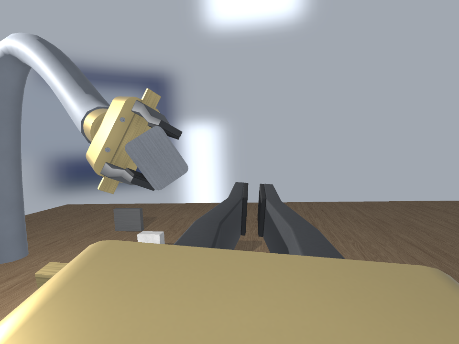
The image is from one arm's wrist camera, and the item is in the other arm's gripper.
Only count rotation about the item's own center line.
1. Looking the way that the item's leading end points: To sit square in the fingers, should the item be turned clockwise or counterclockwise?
clockwise

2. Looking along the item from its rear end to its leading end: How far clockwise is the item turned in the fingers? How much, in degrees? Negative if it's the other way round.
-30
